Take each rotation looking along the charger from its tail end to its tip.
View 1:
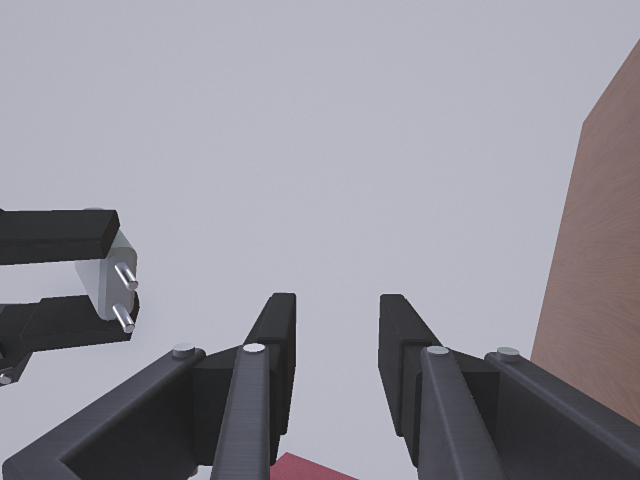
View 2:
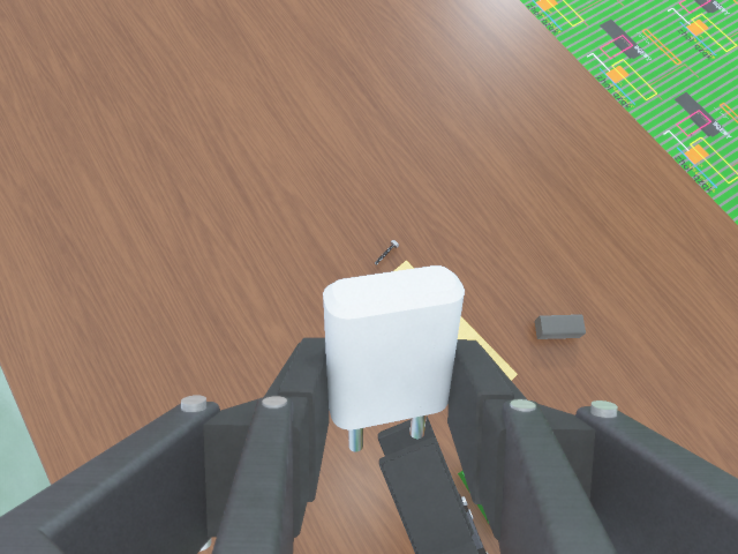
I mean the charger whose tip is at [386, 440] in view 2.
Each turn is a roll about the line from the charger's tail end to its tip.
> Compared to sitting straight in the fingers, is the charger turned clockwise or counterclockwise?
Counterclockwise
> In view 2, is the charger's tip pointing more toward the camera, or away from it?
Away
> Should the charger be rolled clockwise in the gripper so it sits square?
Yes
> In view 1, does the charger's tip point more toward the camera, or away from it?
Toward
